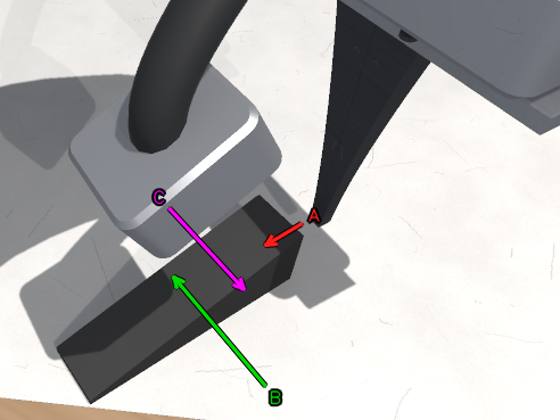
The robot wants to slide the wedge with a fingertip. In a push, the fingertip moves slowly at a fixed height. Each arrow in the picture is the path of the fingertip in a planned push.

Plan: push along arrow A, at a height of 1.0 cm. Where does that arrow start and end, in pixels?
From (301, 224) to (266, 244)

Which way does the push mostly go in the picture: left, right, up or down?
left

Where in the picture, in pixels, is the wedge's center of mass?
(205, 284)

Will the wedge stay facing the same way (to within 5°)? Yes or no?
Yes
